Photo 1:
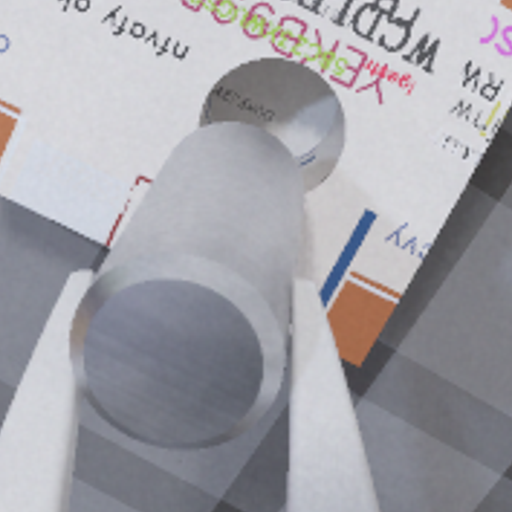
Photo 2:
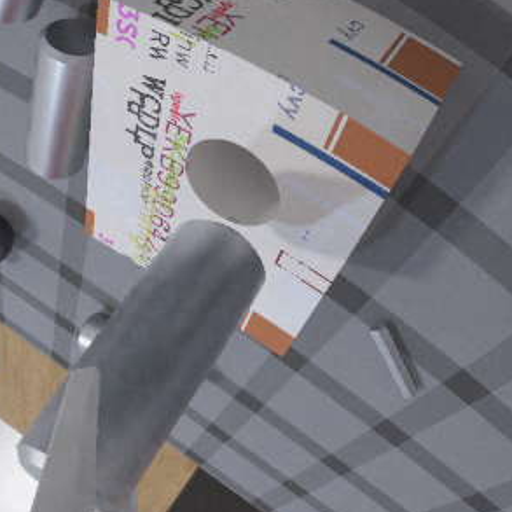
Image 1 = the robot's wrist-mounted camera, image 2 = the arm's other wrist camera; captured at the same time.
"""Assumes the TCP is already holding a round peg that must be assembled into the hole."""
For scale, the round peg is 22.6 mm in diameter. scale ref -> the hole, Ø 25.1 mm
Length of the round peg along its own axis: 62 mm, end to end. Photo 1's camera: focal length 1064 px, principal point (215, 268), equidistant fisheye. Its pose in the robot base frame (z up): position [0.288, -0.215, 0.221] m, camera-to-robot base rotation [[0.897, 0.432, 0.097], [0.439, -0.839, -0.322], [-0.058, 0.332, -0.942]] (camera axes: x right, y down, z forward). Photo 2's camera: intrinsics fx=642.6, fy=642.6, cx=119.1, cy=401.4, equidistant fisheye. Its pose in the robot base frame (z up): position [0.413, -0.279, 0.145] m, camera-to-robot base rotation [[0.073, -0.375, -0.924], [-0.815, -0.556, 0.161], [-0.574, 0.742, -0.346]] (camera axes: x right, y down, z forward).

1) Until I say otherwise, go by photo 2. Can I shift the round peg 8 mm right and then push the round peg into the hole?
Not yet. That move goes the wrong way. Swing the round peg's tail end 3° left, pivoting on its tip. Shift the round peg 8 mm left. Then slide it straight in.
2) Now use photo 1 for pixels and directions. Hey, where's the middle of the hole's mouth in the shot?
(272, 130)
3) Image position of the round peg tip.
(232, 189)
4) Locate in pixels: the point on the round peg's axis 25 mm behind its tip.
(214, 242)
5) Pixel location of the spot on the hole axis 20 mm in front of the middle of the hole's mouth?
(271, 157)
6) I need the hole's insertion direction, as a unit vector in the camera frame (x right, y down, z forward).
[0.06, -0.33, 0.94]
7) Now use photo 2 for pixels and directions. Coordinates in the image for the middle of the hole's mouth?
(231, 183)
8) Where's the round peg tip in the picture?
(223, 252)
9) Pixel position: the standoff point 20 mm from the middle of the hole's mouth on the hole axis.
(186, 236)
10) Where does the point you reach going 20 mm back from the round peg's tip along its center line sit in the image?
(177, 318)
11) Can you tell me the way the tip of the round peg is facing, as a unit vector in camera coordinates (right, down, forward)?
[0.54, -0.78, 0.32]
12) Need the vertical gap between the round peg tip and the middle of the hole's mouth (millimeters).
16
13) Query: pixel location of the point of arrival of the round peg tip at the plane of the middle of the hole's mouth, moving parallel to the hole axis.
(257, 208)
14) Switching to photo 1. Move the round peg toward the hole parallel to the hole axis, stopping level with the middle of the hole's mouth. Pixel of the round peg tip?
(237, 164)
